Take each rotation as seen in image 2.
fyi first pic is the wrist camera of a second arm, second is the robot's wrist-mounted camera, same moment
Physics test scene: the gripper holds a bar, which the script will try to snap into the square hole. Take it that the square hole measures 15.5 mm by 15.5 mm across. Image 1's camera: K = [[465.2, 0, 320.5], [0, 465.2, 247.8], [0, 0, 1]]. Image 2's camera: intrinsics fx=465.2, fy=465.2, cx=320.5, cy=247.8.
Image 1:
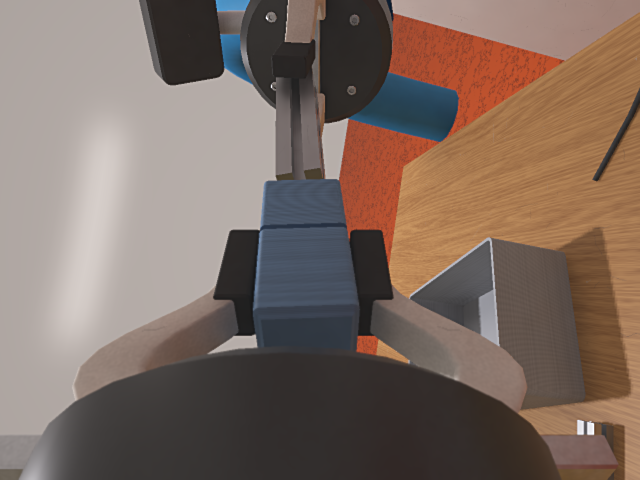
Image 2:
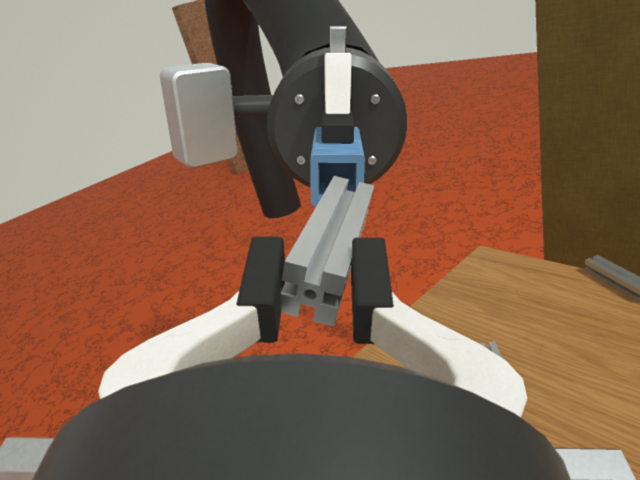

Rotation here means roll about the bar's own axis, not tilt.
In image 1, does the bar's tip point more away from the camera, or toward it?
toward
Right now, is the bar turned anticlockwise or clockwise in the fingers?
clockwise
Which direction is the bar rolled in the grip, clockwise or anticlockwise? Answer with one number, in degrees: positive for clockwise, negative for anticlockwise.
10
